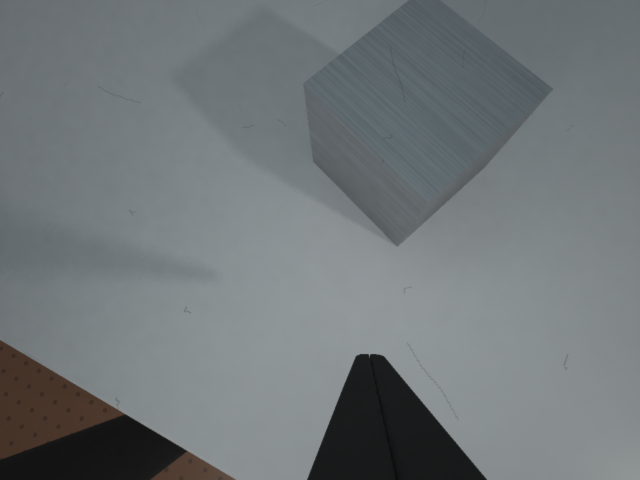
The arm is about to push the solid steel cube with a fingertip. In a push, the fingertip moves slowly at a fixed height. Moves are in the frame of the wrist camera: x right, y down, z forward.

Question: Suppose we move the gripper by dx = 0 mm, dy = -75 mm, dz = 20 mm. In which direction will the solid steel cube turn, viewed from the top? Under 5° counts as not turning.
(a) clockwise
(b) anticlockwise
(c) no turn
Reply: a

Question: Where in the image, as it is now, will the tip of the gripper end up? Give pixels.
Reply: [360, 125]
